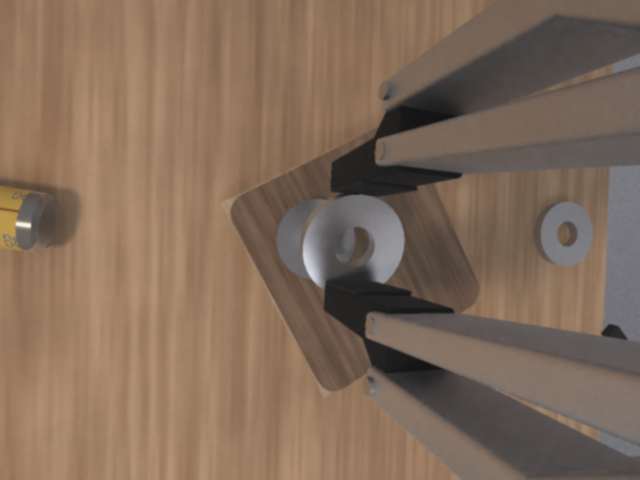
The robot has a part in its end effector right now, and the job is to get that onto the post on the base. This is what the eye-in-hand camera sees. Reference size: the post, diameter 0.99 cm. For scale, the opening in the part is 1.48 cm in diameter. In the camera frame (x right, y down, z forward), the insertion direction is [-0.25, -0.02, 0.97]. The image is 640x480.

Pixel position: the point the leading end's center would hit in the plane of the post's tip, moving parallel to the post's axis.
(343, 242)
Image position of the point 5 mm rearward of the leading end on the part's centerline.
(354, 246)
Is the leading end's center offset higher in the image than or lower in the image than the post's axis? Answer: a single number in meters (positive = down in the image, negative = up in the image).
0.000
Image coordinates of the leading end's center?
(350, 242)
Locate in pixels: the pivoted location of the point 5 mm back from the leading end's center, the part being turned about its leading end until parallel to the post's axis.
(354, 243)
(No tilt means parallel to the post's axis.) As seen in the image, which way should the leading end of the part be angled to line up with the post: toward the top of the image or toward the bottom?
bottom
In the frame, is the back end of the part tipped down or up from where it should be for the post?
down
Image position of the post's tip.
(339, 241)
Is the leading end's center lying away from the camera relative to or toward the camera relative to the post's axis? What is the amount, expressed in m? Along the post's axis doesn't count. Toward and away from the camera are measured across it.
Away, 0.002 m
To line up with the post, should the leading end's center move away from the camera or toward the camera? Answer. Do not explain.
Toward
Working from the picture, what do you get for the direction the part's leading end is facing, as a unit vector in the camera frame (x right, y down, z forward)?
[-0.24, -0.27, 0.93]
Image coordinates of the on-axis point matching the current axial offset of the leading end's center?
(346, 241)
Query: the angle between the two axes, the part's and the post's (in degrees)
15°
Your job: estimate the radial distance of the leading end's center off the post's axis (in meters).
0.002 m
